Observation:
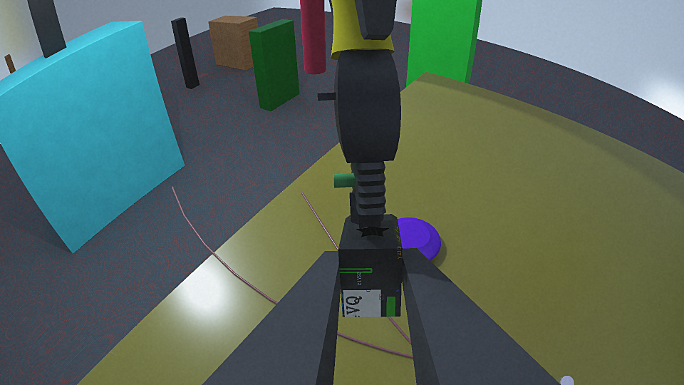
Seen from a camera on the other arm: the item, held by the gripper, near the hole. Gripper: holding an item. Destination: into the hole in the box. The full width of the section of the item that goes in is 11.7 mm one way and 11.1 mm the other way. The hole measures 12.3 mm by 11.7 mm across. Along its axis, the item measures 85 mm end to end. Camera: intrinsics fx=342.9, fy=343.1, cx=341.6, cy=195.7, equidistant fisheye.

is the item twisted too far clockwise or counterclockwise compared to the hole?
counterclockwise

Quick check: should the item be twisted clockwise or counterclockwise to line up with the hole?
clockwise

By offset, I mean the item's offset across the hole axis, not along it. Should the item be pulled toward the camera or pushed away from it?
pushed

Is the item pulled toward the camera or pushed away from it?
pulled

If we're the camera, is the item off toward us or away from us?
toward us

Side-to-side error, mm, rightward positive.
-1.5 mm

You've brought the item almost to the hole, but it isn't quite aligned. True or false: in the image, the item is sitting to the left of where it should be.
True
